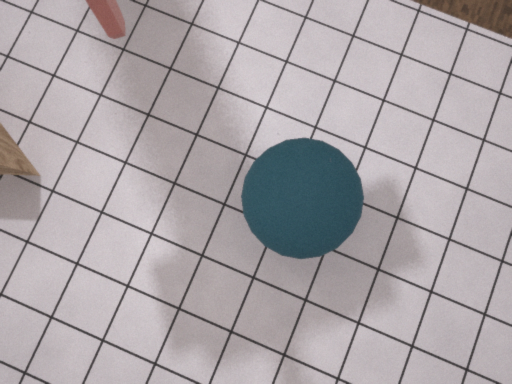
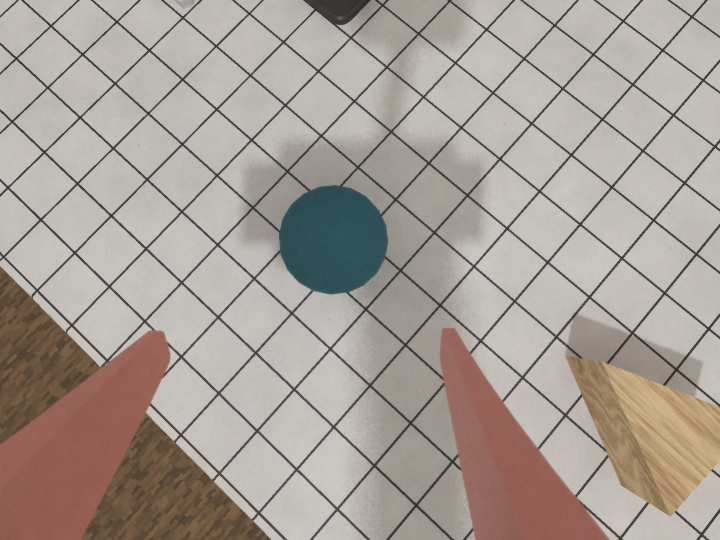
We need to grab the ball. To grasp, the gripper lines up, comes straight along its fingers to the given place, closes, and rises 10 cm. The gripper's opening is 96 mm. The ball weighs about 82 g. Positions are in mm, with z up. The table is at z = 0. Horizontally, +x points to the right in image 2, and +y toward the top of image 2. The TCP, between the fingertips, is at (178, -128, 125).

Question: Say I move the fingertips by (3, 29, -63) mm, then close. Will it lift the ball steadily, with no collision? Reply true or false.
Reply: false

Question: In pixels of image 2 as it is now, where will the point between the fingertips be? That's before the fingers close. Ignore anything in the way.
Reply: (329, 279)

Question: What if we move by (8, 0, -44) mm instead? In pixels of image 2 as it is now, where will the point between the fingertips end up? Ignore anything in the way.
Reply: (335, 338)

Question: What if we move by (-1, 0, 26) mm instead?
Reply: (285, 346)

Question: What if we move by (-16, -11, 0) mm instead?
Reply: (257, 373)

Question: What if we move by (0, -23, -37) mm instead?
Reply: (315, 393)

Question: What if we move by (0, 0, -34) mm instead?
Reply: (315, 339)

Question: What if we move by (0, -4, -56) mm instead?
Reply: (321, 346)

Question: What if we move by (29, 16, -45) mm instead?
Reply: (380, 303)

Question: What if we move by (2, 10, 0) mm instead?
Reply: (310, 312)
